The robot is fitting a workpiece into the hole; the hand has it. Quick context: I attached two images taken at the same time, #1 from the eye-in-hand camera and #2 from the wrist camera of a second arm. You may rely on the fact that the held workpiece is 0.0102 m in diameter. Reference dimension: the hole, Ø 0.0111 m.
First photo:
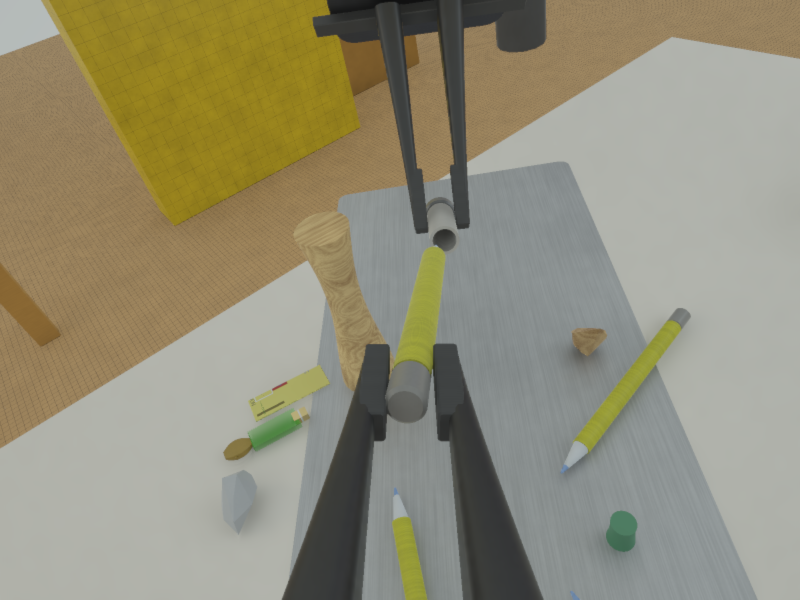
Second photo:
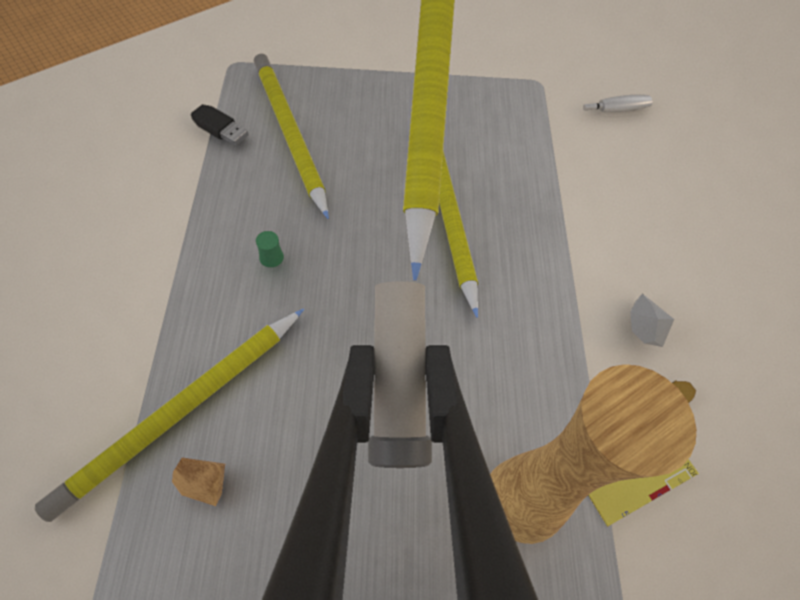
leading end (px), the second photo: [414, 280]
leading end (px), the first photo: [436, 246]
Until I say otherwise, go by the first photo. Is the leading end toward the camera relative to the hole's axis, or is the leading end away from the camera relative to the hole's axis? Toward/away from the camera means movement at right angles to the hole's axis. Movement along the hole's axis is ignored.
away
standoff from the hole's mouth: 2.2 mm
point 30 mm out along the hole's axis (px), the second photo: [399, 185]
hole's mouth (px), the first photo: [444, 240]
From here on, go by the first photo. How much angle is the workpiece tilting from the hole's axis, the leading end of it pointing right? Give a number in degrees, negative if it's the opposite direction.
5
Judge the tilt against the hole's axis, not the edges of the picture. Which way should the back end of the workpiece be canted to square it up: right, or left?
It should be canted right.
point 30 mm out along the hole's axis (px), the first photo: [448, 263]
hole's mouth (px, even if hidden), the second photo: [399, 286]
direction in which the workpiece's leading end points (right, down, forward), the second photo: [-0.08, 0.99, -0.10]
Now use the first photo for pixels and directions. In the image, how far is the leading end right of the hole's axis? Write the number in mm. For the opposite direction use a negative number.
-4.3
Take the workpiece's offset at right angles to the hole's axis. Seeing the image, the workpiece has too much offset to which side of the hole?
The left
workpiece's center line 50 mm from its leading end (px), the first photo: [429, 279]
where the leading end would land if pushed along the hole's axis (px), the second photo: [414, 287]
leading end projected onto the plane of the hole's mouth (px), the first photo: [435, 244]
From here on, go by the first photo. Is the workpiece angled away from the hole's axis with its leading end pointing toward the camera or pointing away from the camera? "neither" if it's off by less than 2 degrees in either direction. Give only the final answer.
away
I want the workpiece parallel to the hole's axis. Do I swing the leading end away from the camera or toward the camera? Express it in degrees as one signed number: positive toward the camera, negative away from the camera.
5
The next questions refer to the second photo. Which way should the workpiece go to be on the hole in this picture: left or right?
left
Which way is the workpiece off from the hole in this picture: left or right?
right
